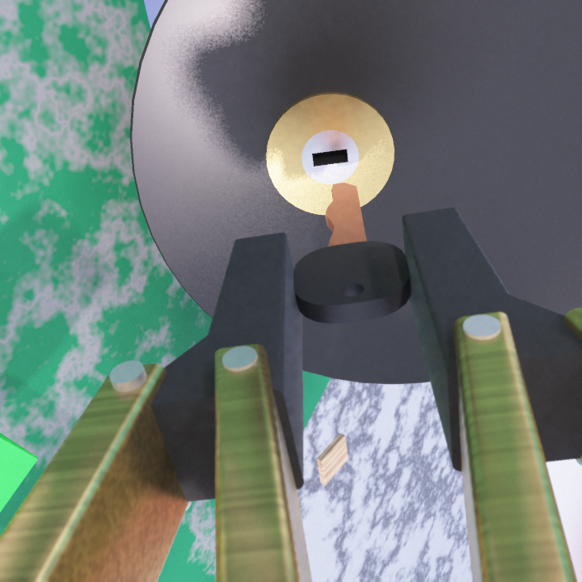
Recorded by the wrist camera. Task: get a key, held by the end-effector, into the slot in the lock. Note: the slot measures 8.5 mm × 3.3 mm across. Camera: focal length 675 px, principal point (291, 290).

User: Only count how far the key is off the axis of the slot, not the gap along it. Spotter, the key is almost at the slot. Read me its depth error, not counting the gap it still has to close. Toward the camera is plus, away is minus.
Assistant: -3.1 mm

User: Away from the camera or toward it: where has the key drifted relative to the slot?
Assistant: Away from it

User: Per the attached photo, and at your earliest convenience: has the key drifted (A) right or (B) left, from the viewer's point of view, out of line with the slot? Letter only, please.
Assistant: A

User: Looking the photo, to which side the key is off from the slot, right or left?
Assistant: Right

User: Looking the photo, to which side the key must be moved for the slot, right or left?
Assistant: Left
